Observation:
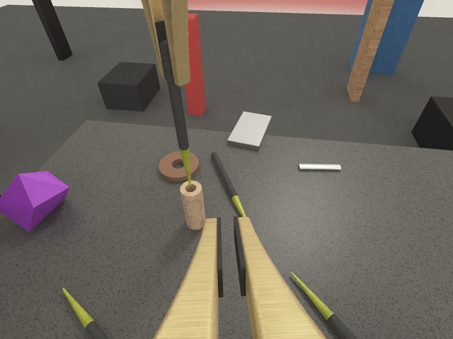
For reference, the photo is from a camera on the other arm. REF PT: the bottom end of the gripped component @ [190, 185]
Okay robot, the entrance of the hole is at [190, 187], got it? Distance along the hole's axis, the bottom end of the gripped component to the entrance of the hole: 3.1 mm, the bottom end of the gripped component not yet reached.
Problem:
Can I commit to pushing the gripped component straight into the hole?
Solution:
Yes. It's lined up and straight, so slide it straight in.
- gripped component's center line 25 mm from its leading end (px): [186, 164]
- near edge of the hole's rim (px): [191, 192]
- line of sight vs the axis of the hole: 43°
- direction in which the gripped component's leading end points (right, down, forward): [0.01, 0.72, 0.70]
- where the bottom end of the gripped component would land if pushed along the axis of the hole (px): [190, 188]
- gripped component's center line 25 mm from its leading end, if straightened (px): [186, 164]
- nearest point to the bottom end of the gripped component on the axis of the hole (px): [190, 185]
